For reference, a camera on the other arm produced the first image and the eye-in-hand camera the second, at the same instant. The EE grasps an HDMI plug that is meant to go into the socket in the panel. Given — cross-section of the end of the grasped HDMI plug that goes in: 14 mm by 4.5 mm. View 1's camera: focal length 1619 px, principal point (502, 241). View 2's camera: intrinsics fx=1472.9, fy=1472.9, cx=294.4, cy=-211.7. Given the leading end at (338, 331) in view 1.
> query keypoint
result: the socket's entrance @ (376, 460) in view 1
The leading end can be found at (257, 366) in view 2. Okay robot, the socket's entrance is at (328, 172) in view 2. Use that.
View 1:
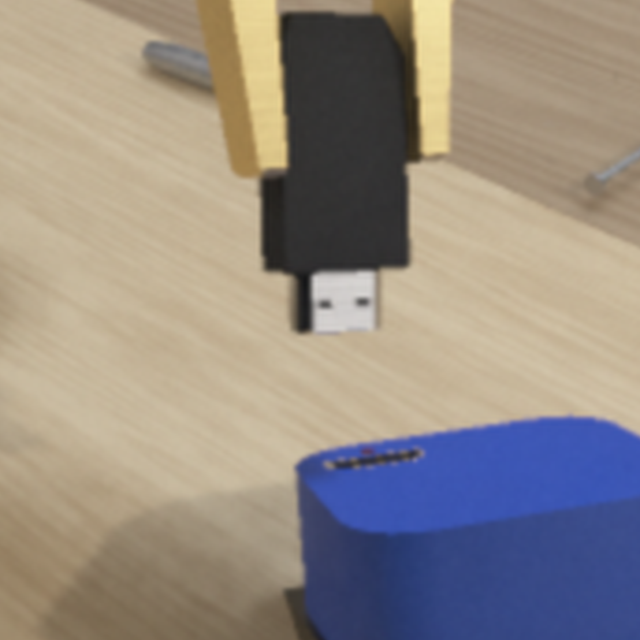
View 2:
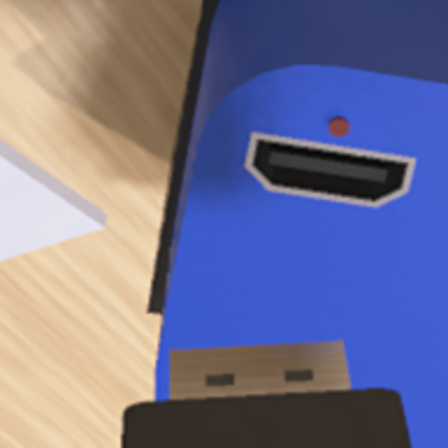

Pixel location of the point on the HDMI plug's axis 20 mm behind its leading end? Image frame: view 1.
(334, 198)

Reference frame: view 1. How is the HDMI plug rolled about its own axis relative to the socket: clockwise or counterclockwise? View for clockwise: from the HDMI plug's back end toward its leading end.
counterclockwise

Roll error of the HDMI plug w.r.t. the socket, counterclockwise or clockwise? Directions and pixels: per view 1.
counterclockwise

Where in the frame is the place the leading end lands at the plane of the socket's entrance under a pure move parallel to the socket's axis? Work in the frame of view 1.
(349, 471)

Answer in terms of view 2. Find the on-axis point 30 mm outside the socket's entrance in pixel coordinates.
(332, 414)

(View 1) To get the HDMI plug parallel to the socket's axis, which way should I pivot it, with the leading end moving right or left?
right

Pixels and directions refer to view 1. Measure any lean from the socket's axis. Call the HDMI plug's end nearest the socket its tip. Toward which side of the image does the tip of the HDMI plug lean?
Left

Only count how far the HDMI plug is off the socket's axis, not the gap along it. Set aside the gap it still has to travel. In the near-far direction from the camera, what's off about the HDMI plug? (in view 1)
It's too near the camera.

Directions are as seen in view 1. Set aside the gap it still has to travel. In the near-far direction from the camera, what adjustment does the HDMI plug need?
Move it farther from the camera.

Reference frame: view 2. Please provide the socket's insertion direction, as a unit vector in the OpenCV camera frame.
[0.01, -0.37, 0.93]

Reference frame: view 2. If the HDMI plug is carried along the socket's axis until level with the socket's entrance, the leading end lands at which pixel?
(264, 199)

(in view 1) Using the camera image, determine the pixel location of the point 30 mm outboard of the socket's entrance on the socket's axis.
(362, 270)

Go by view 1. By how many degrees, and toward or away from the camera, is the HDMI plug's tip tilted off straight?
7 degrees, toward the camera.

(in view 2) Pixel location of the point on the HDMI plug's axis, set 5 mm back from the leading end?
(260, 408)

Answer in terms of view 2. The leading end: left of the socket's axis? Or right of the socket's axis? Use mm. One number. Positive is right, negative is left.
-6.0

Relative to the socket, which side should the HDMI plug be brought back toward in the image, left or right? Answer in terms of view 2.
Right
